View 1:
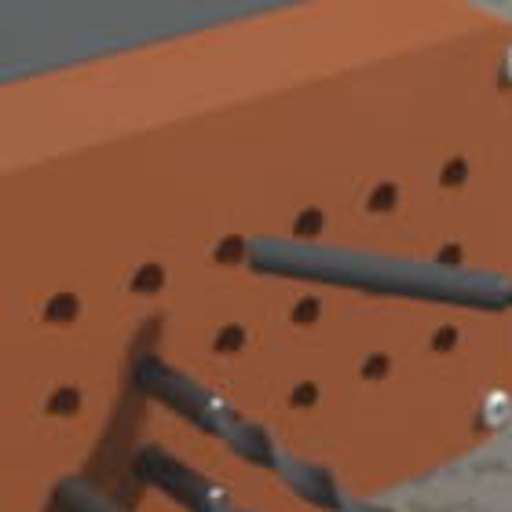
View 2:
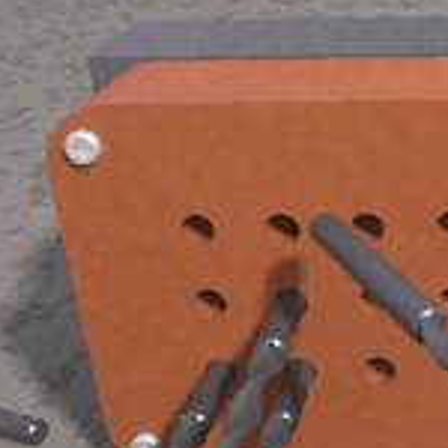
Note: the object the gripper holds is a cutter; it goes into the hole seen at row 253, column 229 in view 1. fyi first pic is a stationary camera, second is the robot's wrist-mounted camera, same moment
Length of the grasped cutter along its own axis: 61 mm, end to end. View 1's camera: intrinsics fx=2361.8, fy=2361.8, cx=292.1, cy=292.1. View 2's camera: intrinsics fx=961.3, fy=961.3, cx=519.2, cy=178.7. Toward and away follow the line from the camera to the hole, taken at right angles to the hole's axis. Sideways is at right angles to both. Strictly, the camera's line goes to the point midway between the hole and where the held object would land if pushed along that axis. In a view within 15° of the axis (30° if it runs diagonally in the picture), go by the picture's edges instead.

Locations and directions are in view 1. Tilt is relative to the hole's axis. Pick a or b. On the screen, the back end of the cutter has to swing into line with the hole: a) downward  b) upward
a
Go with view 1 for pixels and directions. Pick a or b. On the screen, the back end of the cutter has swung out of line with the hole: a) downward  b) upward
b
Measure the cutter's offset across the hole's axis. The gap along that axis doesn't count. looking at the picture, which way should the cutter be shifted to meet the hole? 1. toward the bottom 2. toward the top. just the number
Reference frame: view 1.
1
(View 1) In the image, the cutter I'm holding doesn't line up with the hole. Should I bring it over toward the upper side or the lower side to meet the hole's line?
lower
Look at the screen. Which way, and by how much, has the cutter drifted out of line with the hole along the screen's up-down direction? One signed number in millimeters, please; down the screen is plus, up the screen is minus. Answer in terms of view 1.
-1.2 mm
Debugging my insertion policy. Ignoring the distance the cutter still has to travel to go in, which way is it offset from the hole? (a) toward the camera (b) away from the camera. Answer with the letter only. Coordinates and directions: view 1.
a
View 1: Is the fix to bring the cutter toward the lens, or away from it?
Away from the lens, 5.6 mm.
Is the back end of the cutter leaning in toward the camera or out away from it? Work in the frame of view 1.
away
